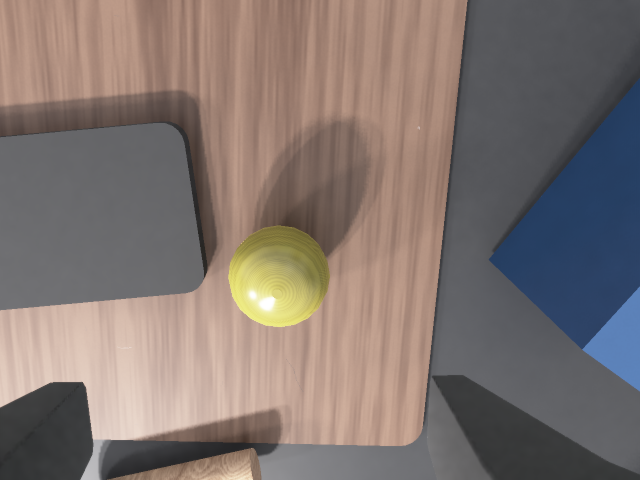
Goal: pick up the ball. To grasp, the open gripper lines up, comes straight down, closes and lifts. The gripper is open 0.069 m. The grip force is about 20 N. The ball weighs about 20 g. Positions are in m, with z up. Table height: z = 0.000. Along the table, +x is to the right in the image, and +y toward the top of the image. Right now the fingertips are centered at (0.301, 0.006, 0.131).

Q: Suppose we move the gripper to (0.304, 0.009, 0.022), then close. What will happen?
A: It's held firmly, and lifts cleanly.
